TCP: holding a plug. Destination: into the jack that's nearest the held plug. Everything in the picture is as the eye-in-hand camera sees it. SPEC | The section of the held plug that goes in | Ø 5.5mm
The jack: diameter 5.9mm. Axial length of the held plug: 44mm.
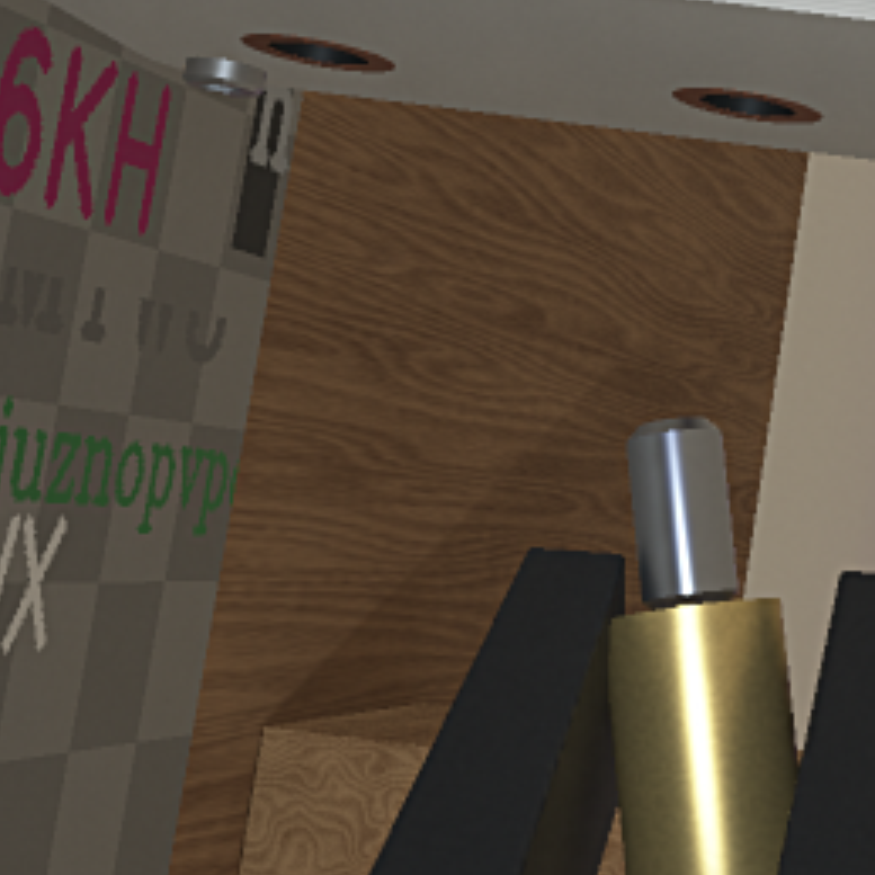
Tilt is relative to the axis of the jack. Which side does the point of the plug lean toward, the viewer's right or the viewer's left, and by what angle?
The viewer's left, 15°
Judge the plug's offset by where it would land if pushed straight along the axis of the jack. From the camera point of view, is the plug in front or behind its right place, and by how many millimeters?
In front, 6.1 mm
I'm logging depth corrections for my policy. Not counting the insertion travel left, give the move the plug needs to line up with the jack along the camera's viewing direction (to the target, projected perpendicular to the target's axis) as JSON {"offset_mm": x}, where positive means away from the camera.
{"offset_mm": 6.1}
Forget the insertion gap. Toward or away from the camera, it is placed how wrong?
Too much toward the camera
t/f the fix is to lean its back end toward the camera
false
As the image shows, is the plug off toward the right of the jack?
No
